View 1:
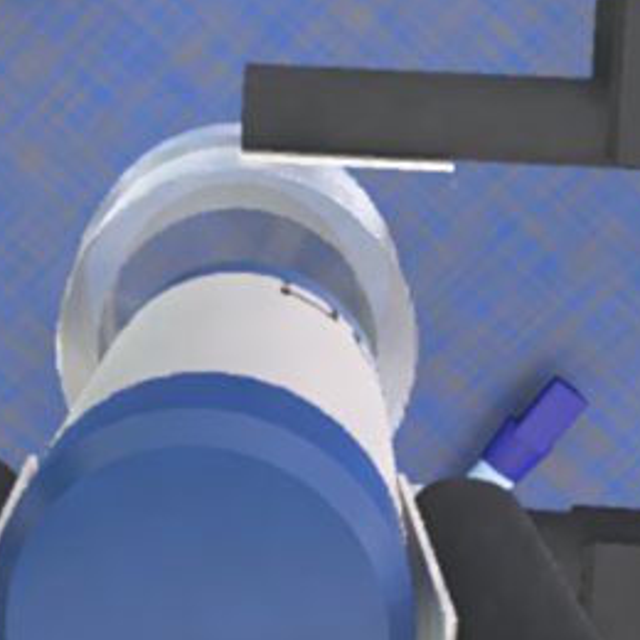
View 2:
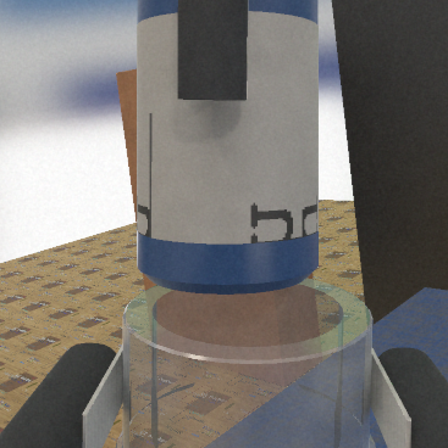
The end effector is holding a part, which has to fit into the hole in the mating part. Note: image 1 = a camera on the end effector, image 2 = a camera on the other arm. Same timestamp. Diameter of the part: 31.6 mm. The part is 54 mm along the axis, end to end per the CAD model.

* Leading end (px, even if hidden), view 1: [243, 392]
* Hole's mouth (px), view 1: [236, 347]
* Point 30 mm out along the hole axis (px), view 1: [236, 432]
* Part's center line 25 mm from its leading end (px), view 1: [226, 476]
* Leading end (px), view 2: [228, 273]
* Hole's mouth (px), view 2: [247, 307]
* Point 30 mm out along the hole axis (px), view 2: [250, 139]
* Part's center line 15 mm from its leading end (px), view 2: [228, 188]
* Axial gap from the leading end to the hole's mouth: 6.3 mm
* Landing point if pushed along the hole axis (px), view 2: [227, 308]
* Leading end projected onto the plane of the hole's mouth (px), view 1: [243, 376]
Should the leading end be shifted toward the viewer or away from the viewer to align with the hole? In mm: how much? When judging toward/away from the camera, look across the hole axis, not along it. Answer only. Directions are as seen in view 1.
Toward, 3.6 mm
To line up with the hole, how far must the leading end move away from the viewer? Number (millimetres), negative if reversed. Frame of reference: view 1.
-3.6
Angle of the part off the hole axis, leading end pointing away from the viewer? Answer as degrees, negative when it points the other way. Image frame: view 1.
-1
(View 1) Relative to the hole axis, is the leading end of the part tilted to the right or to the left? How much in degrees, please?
Right, 4 deg
